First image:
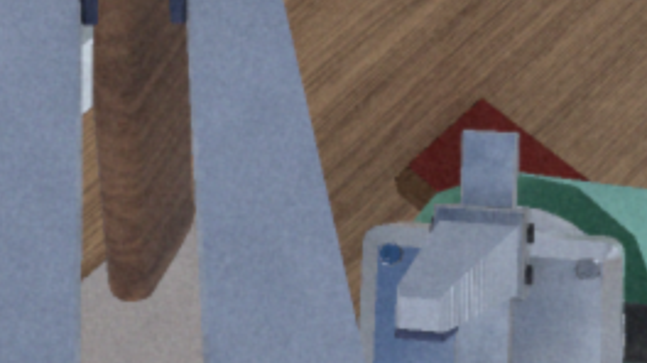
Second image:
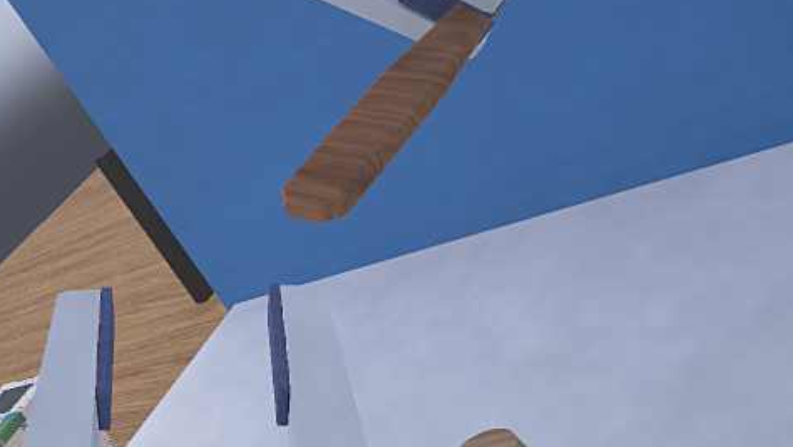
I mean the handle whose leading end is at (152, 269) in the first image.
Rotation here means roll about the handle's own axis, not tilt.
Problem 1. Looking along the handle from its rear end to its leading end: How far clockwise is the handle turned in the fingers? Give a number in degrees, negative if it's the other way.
30.1
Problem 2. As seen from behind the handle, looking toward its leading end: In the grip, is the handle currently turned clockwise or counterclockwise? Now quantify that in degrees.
30.1° clockwise
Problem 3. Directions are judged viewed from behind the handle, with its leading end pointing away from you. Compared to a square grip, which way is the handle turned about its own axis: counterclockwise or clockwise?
Clockwise
